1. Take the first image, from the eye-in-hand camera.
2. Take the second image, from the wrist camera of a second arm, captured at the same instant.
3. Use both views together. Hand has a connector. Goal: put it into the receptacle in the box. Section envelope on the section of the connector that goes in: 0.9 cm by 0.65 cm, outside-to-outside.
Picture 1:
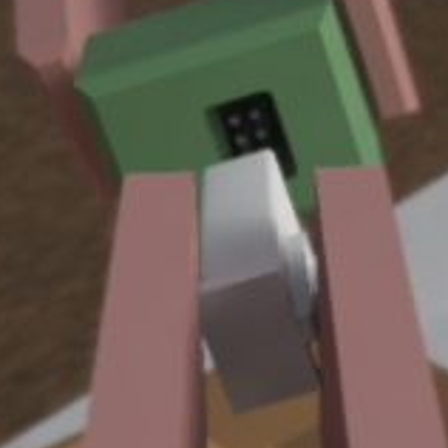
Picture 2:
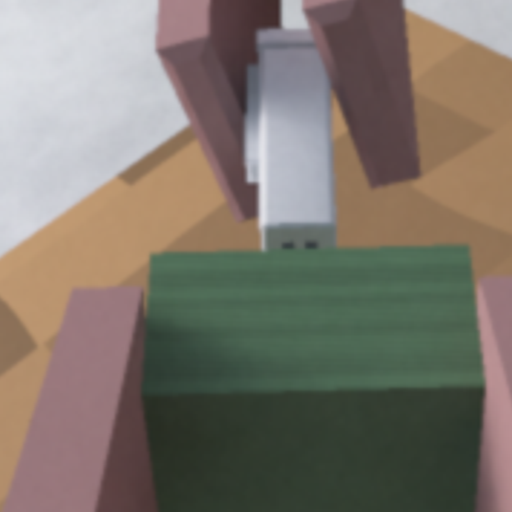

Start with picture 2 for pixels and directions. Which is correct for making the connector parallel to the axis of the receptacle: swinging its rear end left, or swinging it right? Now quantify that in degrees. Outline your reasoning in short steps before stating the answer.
Tip at (299, 263)
20 mm back along its center line: (296, 115)
If it were straight, that would be at (296, 115)
The difference has a component of 0.2 px left
At about 10.49 px/mm, that's 0.2 / 10.49 = 0.0 mm
Its rear end leans asin(0.0 / 20) = 0° that way
Final answer: 0°

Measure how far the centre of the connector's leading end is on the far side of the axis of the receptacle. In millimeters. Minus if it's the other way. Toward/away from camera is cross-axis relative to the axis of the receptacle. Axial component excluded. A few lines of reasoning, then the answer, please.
Picture 2: tip at (299, 263), receptacle at (292, 326)
Picture 1: tip at (251, 202), receptacle at (251, 142)
Let g be the gap along the axis, d the offset away from picture 2's camera, and s the offset to the right in picture 2
s ≈ 0.7 mm
In picture 2 it looks 5.4 mm out along the axis: 0.73 g - 0.69 d = 5.4
In picture 1 it looks 5.3 mm out along the axis: 0.36 g + 0.89 d + 0.28 s = 5.3
Solving: g = 9.3 mm, d = 2.0 mm
Final answer: +2.0

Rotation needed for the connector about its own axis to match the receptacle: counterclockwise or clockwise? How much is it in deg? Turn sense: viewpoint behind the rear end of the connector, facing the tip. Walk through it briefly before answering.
Across its tip, its midline runs from (262, 264) to (337, 262)
Matched to the receptacle, that would run from (262, 264) to (337, 262)
So it's rolled about 0°
Final answer: 0°

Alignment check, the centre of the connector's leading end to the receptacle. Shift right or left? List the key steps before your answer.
Tip at (299, 263), receptacle at (292, 326)
Gap along the axis ≈ 9.3 mm
Pushed straight in, it lands at (301, 341)
Its miss has a component of 8.4 px right
Scale that way ≈ 12.05 px/mm
Offset = 8.4 / 12.05 = 0.7 mm
Final answer: Left

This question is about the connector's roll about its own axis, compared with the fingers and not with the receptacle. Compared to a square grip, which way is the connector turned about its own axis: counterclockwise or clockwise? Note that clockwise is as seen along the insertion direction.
Counterclockwise
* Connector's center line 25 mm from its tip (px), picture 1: (255, 334)
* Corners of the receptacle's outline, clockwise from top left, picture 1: (201, 109), (270, 87), (300, 175), (232, 196)
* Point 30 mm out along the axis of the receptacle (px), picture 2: (289, 95)
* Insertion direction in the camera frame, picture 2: [0.03, 0.74, -0.67]
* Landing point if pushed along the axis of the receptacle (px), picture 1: (250, 163)
